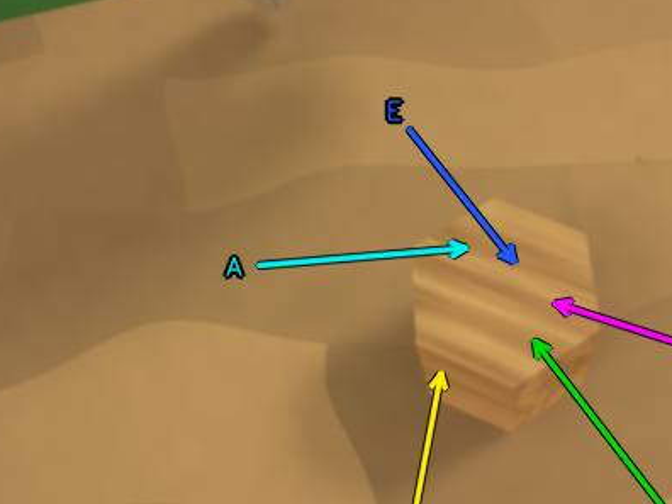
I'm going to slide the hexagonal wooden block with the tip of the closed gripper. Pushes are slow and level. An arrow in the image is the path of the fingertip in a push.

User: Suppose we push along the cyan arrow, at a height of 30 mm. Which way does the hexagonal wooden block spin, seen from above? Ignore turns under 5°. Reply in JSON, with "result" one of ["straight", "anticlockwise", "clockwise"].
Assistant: {"result": "clockwise"}
